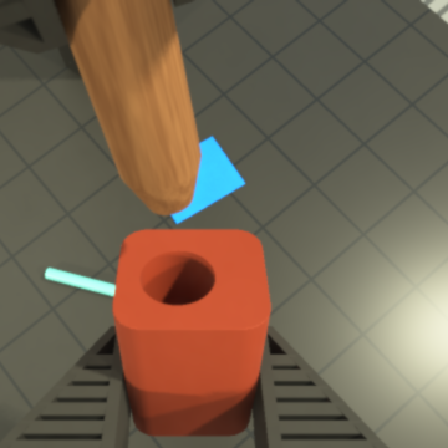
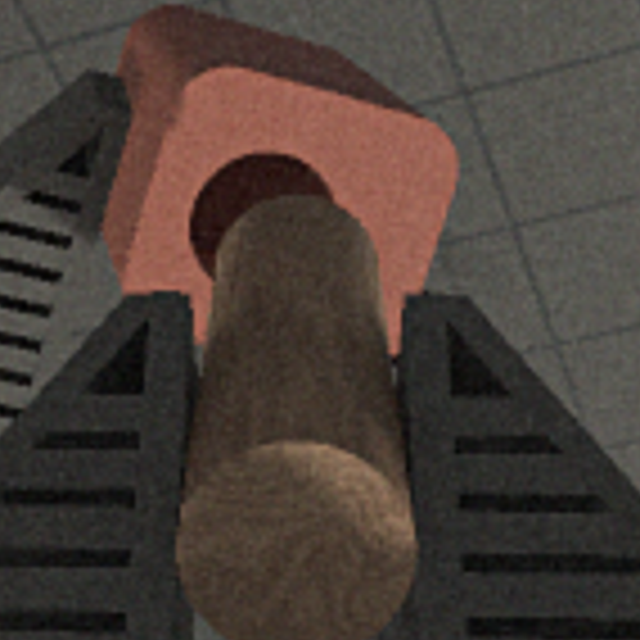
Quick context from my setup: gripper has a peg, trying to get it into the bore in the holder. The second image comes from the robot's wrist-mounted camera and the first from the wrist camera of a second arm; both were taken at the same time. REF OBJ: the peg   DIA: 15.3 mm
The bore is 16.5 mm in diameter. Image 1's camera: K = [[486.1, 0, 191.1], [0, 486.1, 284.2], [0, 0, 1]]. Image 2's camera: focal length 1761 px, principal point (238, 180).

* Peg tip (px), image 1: (170, 198)
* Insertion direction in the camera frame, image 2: [-0.17, -0.23, 0.96]
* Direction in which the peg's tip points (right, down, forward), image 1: [0.18, 0.59, 0.78]
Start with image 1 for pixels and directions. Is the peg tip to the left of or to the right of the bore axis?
Left
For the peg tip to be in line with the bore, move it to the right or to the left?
Right
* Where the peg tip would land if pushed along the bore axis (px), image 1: (173, 266)
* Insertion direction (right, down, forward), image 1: [0.00, 0.68, 0.73]
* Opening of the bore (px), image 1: (177, 276)
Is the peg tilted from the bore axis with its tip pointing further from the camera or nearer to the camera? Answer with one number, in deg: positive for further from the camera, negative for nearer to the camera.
5
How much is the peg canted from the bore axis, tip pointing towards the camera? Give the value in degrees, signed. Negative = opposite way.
-5
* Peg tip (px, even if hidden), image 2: (297, 242)
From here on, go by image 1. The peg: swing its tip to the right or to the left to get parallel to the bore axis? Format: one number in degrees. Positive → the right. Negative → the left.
-11
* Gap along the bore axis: 0.0188 m
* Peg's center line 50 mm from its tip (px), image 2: (296, 464)
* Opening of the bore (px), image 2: (264, 226)
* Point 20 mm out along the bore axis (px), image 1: (175, 203)
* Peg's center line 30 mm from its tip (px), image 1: (126, 48)
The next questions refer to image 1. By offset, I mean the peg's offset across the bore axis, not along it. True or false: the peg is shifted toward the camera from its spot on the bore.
False
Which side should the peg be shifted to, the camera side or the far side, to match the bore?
The camera side, 3.2 mm.
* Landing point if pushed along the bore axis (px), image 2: (263, 195)
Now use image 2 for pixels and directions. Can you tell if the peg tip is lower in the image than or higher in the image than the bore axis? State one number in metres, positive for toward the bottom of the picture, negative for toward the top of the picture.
-0.0034
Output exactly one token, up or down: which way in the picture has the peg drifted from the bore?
up
